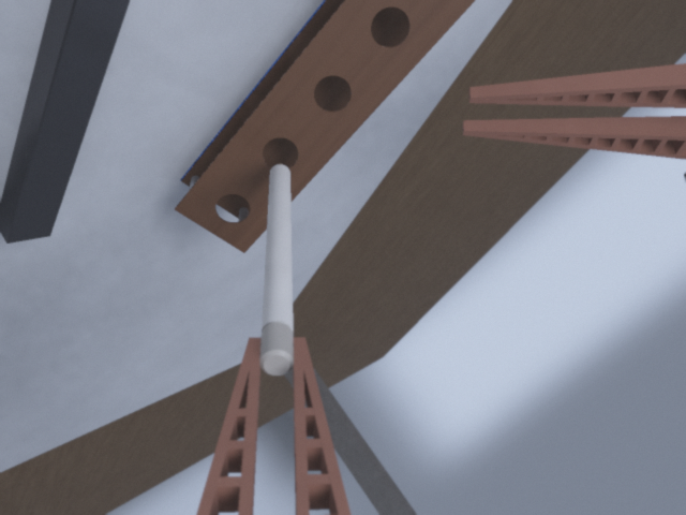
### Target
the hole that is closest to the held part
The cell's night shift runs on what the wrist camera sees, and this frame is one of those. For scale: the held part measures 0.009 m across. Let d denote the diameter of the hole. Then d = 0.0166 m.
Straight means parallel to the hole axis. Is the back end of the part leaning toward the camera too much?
Yes
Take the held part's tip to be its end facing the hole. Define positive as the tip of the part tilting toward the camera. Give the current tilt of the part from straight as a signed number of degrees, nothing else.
-3
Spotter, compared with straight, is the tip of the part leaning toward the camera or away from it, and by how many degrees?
Away from the camera, 3°
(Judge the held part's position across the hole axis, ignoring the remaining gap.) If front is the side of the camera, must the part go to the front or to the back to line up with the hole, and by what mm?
To the front, 1.6 mm.
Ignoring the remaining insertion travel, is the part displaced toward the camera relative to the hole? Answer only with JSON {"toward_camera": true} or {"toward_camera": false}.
{"toward_camera": false}
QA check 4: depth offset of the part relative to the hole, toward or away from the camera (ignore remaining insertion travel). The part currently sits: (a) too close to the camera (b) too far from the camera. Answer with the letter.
b
